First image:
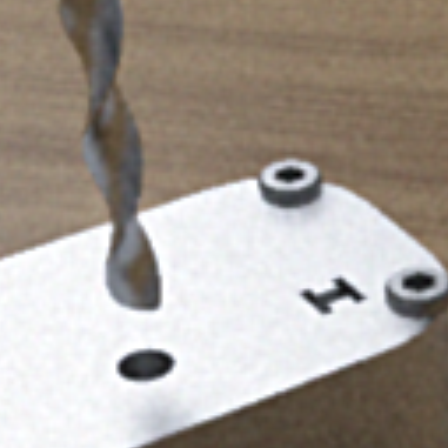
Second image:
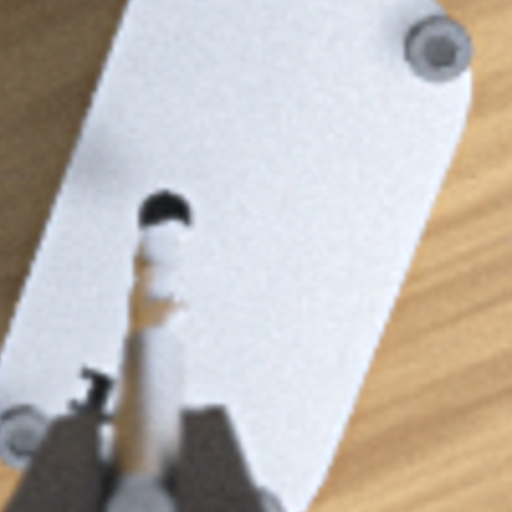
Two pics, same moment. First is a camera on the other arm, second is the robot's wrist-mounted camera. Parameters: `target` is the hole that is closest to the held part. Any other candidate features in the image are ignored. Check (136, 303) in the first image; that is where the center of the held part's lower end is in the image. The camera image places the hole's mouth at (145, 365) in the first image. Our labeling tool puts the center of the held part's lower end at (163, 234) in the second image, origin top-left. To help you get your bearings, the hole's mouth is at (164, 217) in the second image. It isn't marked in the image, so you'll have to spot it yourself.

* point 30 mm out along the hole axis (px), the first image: (102, 85)
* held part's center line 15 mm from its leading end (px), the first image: (114, 163)
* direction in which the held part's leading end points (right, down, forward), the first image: [0.02, 0.78, 0.63]
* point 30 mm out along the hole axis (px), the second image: (157, 297)
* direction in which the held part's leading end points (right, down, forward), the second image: [0.01, -0.15, 0.99]
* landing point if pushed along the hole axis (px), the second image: (164, 217)
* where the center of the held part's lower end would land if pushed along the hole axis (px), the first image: (146, 365)
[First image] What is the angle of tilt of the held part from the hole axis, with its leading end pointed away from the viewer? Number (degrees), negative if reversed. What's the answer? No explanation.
0
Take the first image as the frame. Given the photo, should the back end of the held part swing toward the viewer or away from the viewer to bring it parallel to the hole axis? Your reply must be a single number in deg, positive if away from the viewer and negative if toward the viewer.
0
